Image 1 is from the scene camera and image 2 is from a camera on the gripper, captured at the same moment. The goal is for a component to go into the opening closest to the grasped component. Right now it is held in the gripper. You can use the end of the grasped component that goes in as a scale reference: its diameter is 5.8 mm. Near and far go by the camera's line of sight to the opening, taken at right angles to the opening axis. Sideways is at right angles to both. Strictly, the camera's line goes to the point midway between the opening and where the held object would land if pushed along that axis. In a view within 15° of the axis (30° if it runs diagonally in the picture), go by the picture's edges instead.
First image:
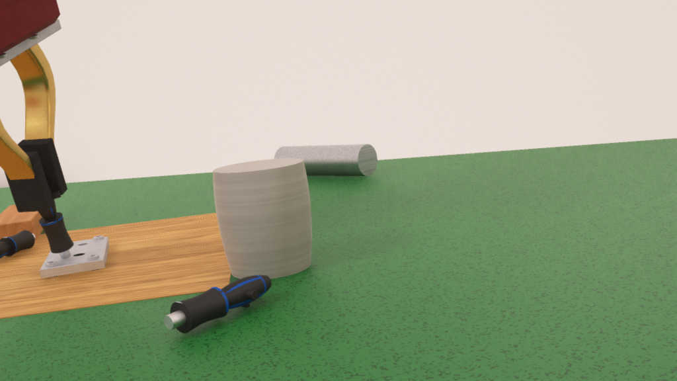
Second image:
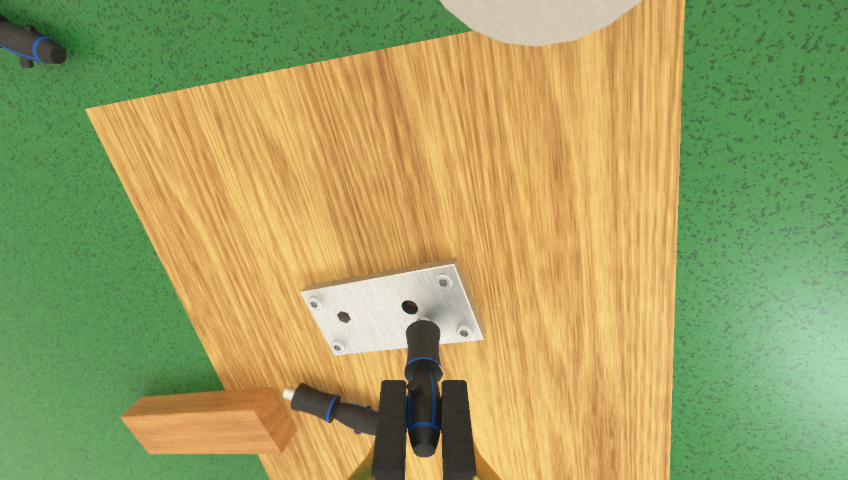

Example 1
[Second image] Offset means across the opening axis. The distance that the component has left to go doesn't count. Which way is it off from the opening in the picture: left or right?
Right
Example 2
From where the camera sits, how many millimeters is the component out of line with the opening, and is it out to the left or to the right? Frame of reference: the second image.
7.0 mm, to the right
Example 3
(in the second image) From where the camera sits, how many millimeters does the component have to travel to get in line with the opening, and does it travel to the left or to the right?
7.0 mm, to the left
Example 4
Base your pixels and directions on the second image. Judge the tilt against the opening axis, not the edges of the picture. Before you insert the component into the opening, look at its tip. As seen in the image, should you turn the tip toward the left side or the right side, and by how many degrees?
The right side, 17 degrees
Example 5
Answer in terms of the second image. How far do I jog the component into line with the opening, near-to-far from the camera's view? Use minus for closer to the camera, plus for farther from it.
-2.7 mm
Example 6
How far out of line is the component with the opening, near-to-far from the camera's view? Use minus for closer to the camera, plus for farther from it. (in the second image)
+2.7 mm
